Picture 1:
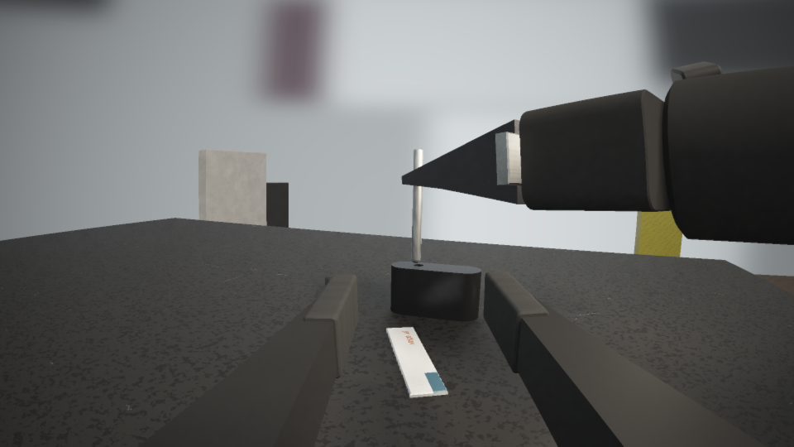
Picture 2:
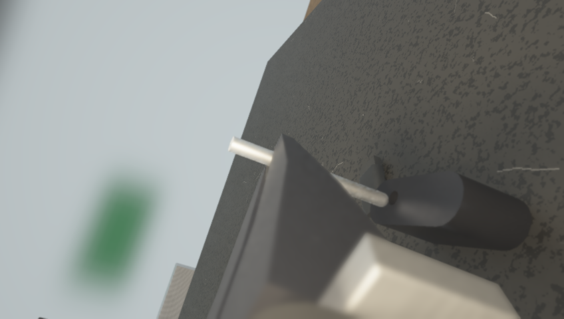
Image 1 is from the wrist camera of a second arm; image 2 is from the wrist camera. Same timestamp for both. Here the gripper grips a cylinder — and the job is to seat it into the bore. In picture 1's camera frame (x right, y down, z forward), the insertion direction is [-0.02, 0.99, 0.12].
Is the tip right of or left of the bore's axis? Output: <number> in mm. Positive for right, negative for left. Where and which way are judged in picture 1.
-1.8

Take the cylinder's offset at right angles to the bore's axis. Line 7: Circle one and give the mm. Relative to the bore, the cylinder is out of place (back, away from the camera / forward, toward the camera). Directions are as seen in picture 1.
Forward, toward the camera, 1.9 mm

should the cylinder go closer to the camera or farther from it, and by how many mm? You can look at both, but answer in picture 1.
farther from the camera, 1.9 mm
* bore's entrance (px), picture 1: [418, 265]
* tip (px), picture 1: [415, 263]
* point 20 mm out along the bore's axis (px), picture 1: [419, 235]
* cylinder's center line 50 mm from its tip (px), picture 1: [417, 186]
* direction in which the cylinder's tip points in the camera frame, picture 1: [-0.02, 0.99, 0.12]
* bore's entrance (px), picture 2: [393, 197]
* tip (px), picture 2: [387, 201]
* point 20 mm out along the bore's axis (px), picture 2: [354, 183]
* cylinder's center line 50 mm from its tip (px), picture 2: [285, 163]
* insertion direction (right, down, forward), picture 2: [0.90, 0.34, 0.26]
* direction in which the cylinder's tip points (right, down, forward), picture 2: [0.90, 0.34, 0.26]
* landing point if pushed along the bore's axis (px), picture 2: [390, 203]
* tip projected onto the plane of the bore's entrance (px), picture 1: [415, 265]
